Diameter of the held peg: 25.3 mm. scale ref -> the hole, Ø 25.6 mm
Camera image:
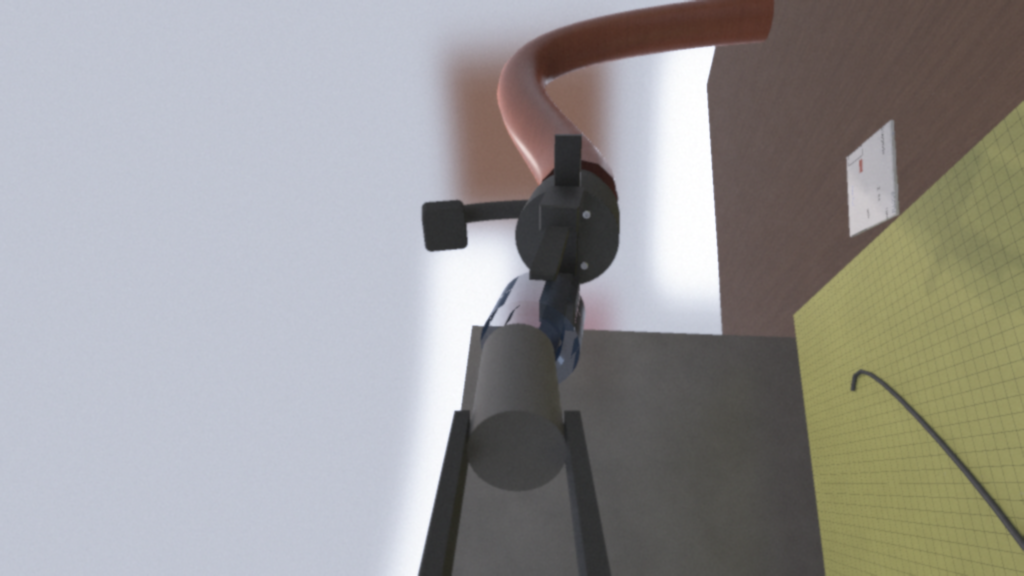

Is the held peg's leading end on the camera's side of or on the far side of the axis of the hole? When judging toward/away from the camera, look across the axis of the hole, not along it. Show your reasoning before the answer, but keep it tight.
Tip at (518, 355), hole at (529, 346)
Gap along the axis ≈ 22.4 mm
Pushed straight in, it lands at (529, 326)
Its miss has a component of 18.9 px towards the camera
Scale that way ≈ 2.19 px/mm
Offset = 18.9 / 2.19 = 8.6 mm
Final answer: camera's side

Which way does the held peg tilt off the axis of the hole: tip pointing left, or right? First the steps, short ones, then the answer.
Tip at (518, 355)
30 mm back along its center line: (517, 406)
If it were straight, that would be at (498, 408)
The difference has a component of 17.1 px right
At about 3.44 px/mm, that's 17.1 / 3.44 = 5.0 mm
Its tail end leans asin(5.0 / 30) = 10° that way, so its tip points left
Final answer: left

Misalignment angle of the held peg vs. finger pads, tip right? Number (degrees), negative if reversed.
0

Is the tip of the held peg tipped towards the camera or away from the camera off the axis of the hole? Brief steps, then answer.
If it were straight, the held peg would be seen about 33° from end-on
It's seen about 29° from end-on
Its tail end leans 33 - 29 = 4° towards the camera, so its tip points away from the camera
Final answer: away

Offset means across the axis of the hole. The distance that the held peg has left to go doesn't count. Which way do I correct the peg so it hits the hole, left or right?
right

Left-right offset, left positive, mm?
2.8 mm
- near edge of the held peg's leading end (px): (528, 324)
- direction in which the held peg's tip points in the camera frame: [0.02, -0.36, 0.93]
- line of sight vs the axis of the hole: 32 degrees
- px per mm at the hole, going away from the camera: 2.1
